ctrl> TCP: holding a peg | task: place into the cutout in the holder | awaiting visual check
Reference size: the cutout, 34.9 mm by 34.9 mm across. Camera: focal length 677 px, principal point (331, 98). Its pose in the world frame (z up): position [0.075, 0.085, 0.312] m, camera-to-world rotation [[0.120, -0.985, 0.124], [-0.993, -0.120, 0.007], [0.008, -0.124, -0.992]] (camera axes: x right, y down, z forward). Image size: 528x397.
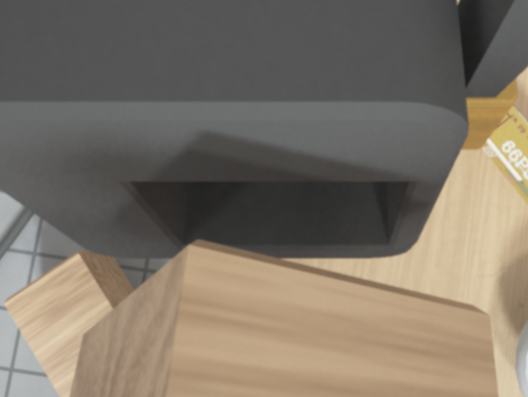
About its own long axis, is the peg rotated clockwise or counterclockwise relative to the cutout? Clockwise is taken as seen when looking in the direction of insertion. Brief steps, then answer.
Across its tip, its midline runs from (140, 288) to (387, 337)
Matched to the cutout, that would run from (136, 311) to (412, 317)
So it's rolled about 32° clockwise
Final answer: clockwise
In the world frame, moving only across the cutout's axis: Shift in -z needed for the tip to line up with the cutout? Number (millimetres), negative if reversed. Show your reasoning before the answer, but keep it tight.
Move right ≈ 0.1 mm, along [0.09, -0.99, -0.07]
Move away from the camera ≈ 14.7 mm, along [-0.32, 0.03, -0.95]
z: 0.1 × -0.07 + 14.7 × -0.95 = -14.0 mm
Final answer: 14.0
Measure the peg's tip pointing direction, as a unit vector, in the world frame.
[0.89, 0.08, -0.46]
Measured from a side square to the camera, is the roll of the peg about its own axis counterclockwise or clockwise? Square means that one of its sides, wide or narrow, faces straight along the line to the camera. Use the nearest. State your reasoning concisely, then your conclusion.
Across its tip, its midline runs from (140, 288) to (387, 337)
Square to the camera, that would run from (134, 307) to (411, 321)
So it's rolled about 26° clockwise
Final answer: clockwise
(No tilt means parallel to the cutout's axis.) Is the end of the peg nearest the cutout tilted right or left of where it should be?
right
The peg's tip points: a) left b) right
b
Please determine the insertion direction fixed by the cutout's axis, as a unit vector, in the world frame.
[0.94, 0.11, -0.32]
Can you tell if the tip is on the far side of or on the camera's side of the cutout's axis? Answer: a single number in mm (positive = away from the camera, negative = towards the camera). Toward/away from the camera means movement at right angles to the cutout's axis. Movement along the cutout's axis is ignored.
-14.7
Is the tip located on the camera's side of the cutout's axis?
yes
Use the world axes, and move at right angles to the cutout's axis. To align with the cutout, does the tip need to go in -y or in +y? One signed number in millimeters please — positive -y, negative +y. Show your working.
Move right ≈ 0.1 mm, along [0.09, -0.99, -0.07]
Move away from the camera ≈ 14.7 mm, along [-0.32, 0.03, -0.95]
y: 0.1 × -0.99 + 14.7 × 0.03 = 0.3 mm
Final answer: -0.3
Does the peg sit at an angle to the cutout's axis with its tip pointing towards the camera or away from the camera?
away
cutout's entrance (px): (278, 221)
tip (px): (274, 314)
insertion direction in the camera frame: [0.00, -0.90, 0.43]
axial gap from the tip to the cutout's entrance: 15.0 mm
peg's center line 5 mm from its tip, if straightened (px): (272, 360)
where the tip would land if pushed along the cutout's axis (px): (278, 190)
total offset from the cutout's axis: 14.7 mm
